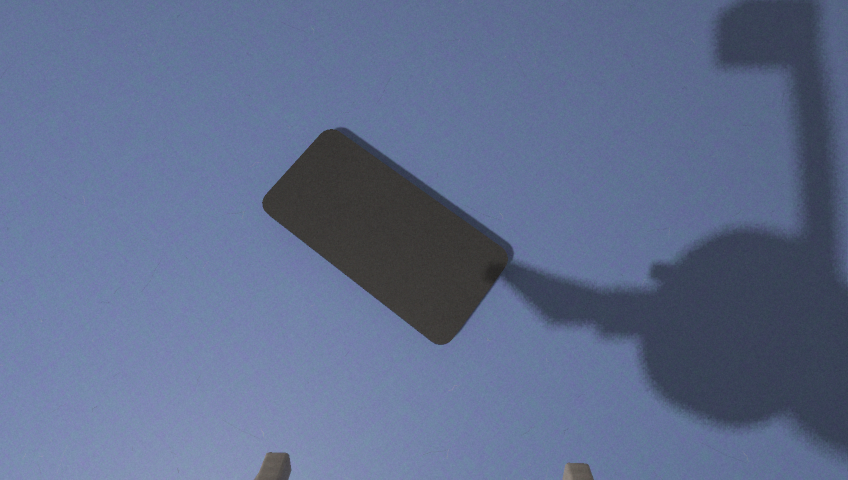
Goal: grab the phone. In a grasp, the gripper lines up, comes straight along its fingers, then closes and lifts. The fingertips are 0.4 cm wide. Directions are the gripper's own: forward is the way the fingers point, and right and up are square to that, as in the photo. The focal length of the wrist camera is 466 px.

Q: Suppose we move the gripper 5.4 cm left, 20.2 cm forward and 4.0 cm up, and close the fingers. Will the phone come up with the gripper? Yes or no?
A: No

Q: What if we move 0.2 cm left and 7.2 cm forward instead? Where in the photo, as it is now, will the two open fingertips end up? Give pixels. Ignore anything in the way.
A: (336, 314) and (516, 319)
